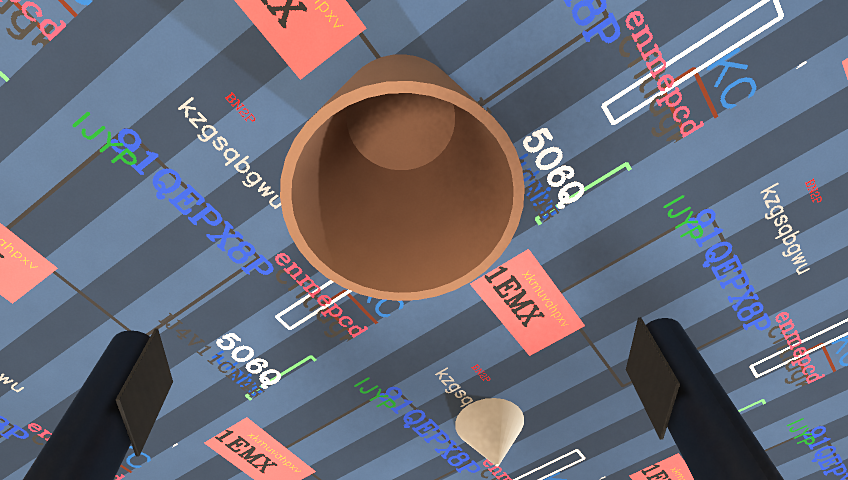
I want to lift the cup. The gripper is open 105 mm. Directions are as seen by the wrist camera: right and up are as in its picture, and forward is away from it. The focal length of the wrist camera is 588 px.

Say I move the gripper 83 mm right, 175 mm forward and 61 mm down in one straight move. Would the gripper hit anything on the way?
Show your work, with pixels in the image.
Path of the gripper's tip: (402, 349) to (574, 403)
Height above the table: 150 mm to 34 mm
Nothing is in the way.
Answer: No

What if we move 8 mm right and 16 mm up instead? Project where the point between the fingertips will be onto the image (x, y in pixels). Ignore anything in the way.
(437, 278)

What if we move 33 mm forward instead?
(406, 328)
